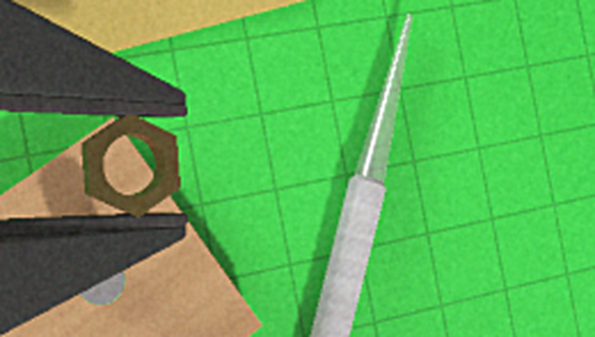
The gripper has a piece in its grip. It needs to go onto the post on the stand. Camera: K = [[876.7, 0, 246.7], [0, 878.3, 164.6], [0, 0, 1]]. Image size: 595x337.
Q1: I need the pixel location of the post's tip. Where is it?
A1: (101, 281)

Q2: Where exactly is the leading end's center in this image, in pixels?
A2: (126, 165)

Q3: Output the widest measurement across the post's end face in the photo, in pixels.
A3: 49 px

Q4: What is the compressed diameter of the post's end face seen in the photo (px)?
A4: 47 px

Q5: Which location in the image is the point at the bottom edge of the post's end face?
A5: (101, 305)

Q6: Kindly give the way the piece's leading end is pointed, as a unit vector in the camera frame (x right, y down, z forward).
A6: [-0.31, 0.00, 0.95]

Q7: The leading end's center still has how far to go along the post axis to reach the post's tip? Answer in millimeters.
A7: Can't tell exactly from nearly end-on: probably 11 to 27 mm. A look from the side would help.

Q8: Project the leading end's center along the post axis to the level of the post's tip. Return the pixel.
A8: (116, 168)

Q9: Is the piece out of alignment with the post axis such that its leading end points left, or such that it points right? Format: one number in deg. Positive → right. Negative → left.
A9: -3

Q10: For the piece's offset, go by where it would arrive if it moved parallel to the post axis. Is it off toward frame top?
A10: Yes

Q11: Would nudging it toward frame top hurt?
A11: Yes
